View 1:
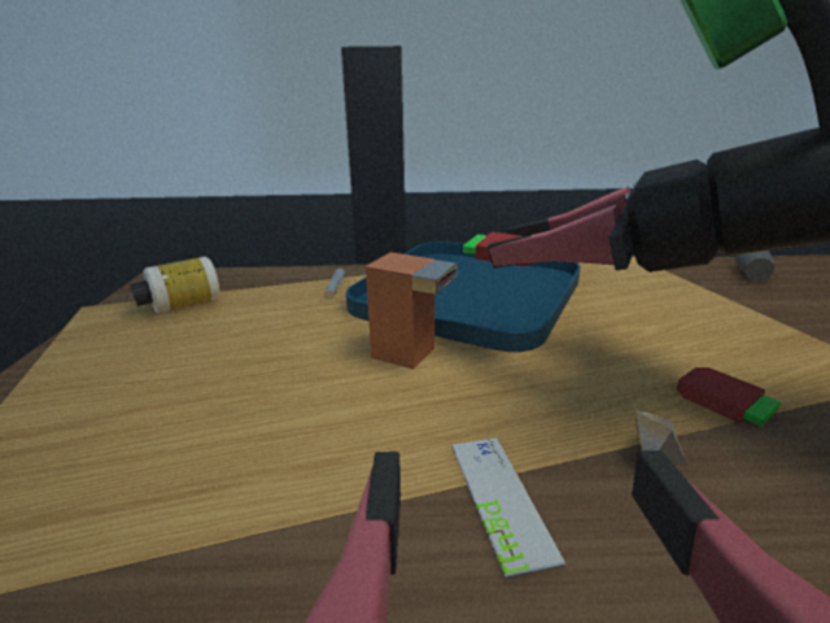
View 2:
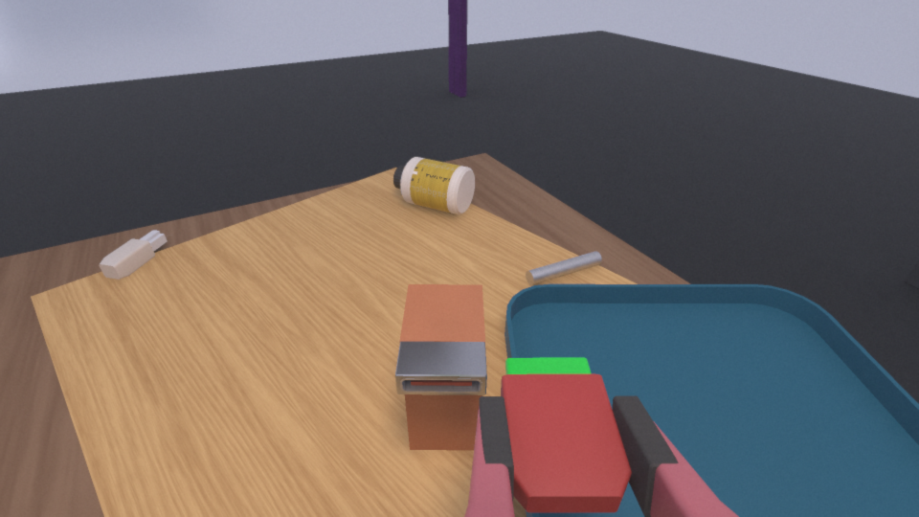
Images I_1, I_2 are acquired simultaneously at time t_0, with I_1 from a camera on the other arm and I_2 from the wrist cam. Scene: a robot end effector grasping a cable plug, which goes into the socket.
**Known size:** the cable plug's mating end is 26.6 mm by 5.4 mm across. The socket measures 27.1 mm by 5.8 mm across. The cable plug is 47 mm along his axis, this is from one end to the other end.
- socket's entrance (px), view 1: (447, 278)
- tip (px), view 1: (470, 243)
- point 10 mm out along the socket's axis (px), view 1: (461, 281)
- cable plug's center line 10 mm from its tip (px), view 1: (484, 245)
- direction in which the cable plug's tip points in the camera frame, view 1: [-0.88, -0.19, 0.43]
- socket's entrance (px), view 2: (441, 385)
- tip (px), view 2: (545, 362)
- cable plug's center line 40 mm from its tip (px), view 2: (568, 479)
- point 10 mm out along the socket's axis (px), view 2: (440, 409)
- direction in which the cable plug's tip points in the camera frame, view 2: [0.01, -0.57, 0.82]
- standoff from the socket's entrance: 1.4 mm
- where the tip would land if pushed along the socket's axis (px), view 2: (545, 359)
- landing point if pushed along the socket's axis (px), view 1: (468, 243)
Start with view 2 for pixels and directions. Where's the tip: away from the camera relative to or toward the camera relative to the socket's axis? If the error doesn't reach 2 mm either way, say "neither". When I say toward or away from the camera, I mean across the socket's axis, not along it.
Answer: toward
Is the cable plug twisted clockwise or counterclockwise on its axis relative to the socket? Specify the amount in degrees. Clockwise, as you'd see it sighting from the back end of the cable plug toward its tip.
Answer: counterclockwise, 1°
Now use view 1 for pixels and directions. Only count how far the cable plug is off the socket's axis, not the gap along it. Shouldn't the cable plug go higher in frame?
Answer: No
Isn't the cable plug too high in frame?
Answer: Yes
